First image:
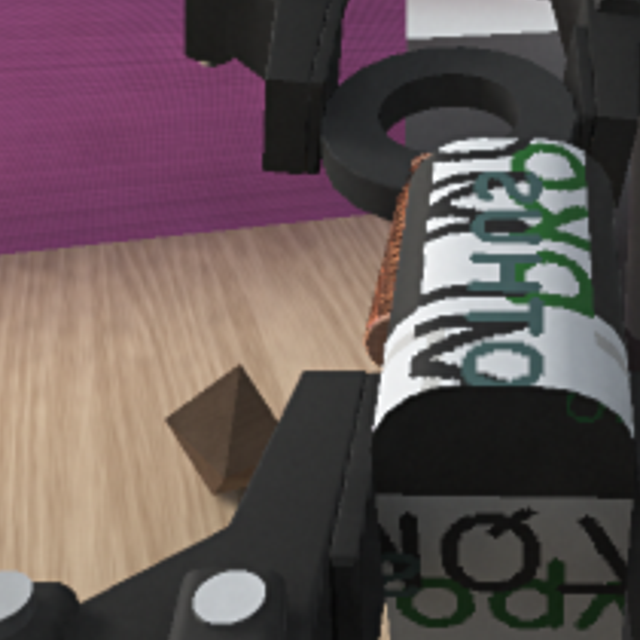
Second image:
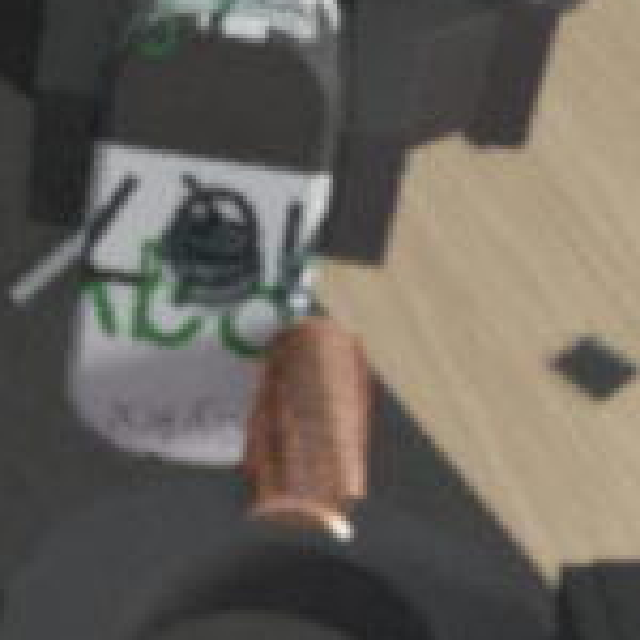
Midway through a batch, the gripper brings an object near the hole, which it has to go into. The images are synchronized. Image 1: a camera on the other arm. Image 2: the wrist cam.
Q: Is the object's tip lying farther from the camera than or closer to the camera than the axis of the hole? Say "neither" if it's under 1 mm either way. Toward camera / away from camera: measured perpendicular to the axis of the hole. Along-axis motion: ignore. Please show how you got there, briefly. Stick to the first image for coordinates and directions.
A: The first image: tip at (406, 347), hole at (502, 299)
The second image: tip at (315, 364), hole at (208, 264)
Let g be the gap along the axis, d the offset away from the first image's camera, and s the offset to the right in the first image
s ≈ -10.1 mm
In the first image it looks -5.5 mm out along the axis: 0.71 g - 0.71 d - 0.04 s = -5.5
In the second image it looks 7.1 mm out along the axis: 0.39 g + 0.91 d + 0.11 s = 7.1
Solving: g = 0.5 mm, d = 8.8 mm
Answer: Farther
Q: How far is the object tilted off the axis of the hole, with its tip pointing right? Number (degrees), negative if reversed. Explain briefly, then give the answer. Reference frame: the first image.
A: Tip at (406, 347)
50 mm back along its center line: (455, 100)
If it were straight, that would be at (438, 91)
The difference has a component of 17.3 px right
At about 6.66 px/mm, that's 17.3 / 6.66 = 2.6 mm
Its tail end leans asin(2.6 / 50) = 3° that way, so its tip points left
Answer: -3
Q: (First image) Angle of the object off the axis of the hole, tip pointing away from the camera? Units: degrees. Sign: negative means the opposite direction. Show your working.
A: Tip at (406, 347)
50 mm back along its center line: (455, 100)
If it were straight, that would be at (438, 91)
The difference has a component of 6.8 px farther from the camera
At about 5.48 px/mm, that's 6.8 / 5.48 = 1.2 mm
Its tail end leans asin(1.2 / 50) = 1° that way, so its tip points closer to the camera
Answer: -1
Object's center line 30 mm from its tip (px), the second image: (291, 560)
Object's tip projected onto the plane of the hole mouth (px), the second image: (315, 362)
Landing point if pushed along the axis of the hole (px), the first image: (405, 350)
